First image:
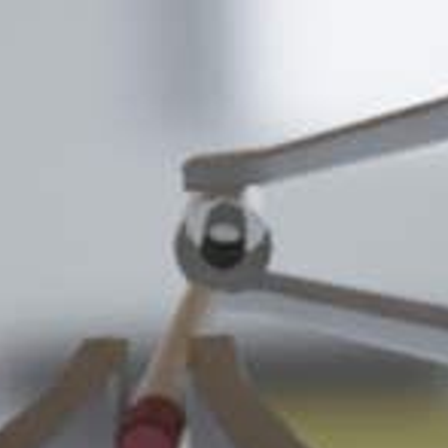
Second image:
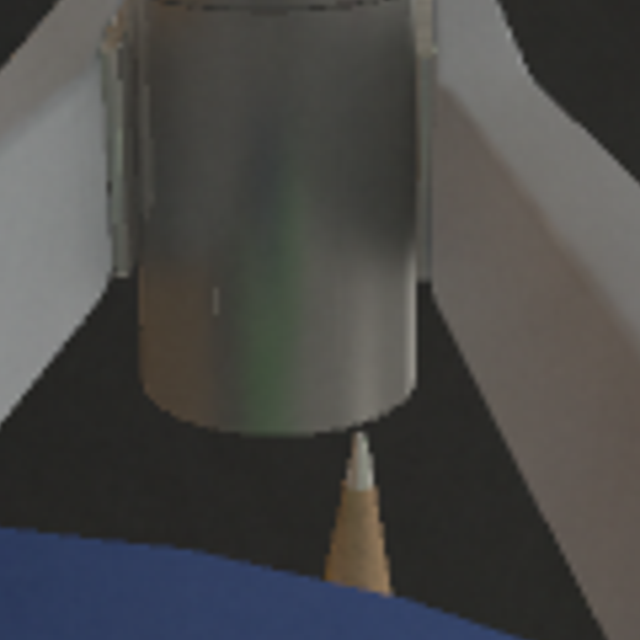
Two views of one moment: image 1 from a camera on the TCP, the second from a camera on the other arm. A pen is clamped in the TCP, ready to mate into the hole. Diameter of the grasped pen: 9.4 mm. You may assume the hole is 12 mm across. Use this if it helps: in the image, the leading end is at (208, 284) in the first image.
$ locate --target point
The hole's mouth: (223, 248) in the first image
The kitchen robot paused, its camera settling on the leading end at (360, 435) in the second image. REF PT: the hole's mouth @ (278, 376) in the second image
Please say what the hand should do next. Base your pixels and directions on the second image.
Swing the pen's back end 2° nearer to the camera, pivoting on its leading end. Move the pen 7.7 mm to the left and 3.3 mm nearer to the camera. Then push it straight in.

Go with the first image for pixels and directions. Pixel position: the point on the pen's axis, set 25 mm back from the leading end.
(199, 307)

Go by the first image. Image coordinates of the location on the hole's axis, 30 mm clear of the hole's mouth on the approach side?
(219, 275)

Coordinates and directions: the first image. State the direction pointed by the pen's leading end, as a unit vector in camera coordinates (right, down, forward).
[0.06, -0.09, 0.99]

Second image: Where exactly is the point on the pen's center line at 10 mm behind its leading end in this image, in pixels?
(358, 520)

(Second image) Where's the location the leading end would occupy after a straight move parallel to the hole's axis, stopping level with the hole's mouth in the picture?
(360, 361)

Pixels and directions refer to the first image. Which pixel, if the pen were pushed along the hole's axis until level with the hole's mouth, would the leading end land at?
(209, 276)
